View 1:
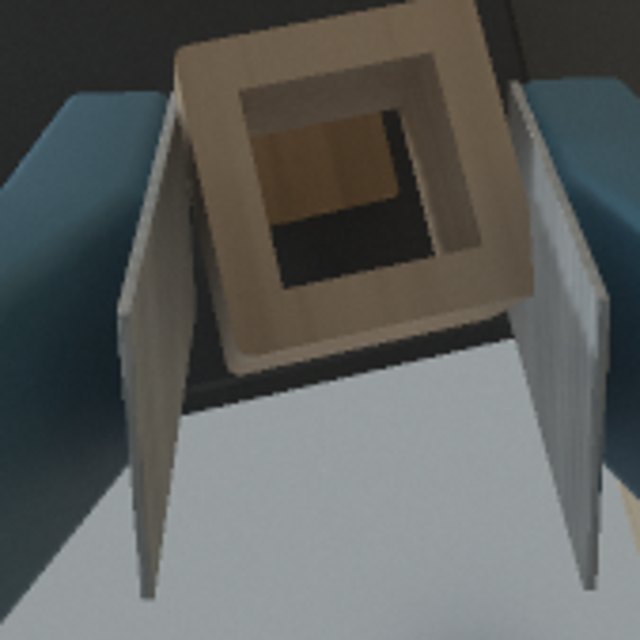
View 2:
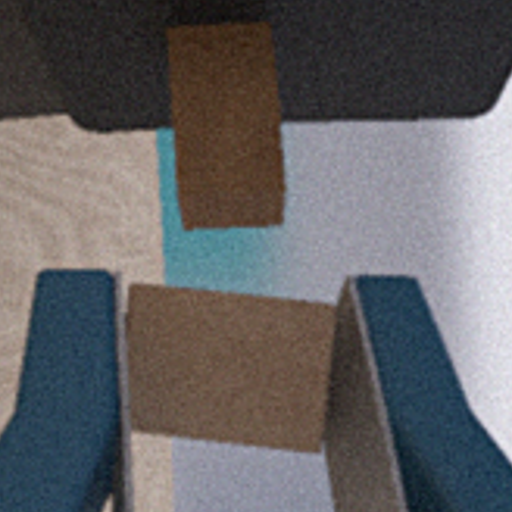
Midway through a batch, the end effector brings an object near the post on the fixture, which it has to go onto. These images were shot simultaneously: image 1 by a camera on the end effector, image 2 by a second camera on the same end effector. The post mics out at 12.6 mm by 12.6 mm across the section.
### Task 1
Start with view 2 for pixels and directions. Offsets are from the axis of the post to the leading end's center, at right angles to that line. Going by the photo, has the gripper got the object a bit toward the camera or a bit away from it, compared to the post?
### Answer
A bit toward the camera, 7 mm.
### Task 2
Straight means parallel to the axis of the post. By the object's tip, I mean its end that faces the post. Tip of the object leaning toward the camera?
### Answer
Yes
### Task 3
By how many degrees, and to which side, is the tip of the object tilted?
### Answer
8.2° to the right
